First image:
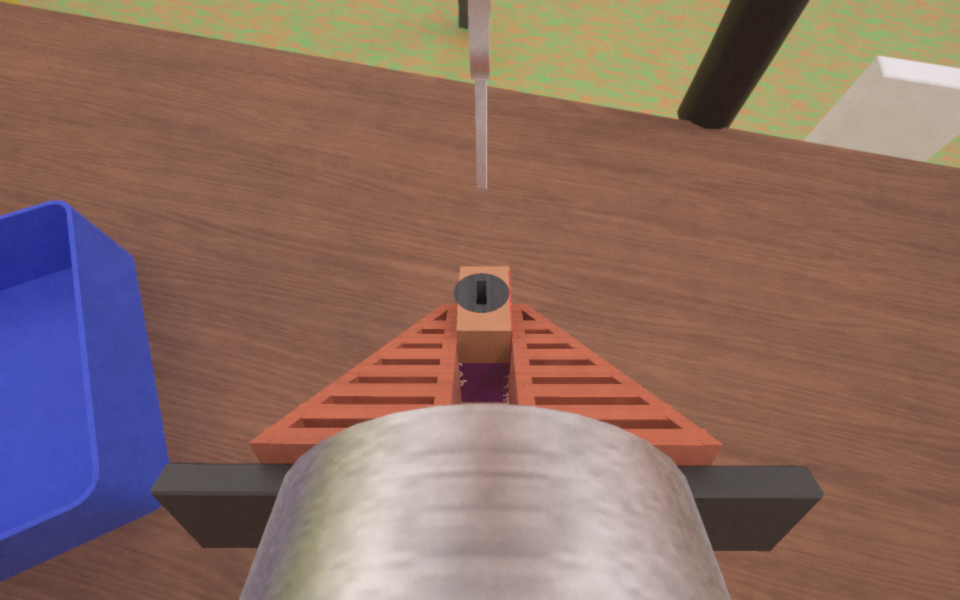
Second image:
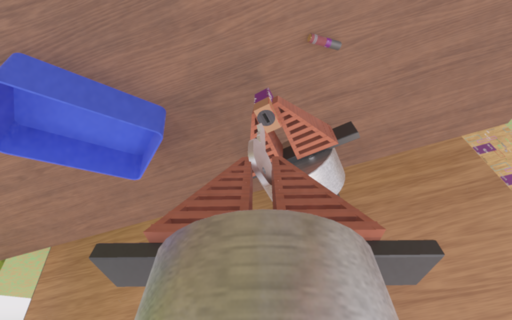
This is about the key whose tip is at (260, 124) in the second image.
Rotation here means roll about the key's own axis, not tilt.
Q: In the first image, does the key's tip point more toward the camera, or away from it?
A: Away
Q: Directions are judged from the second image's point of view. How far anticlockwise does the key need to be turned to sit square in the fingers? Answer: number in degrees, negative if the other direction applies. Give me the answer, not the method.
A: -26.0
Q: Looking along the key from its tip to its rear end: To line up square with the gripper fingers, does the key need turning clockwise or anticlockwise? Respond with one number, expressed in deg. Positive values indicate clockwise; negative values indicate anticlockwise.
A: -26.0
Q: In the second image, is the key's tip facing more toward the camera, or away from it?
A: Away
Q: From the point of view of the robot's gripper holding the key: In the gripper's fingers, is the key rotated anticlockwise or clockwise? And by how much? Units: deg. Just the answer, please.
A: 26.0° anticlockwise
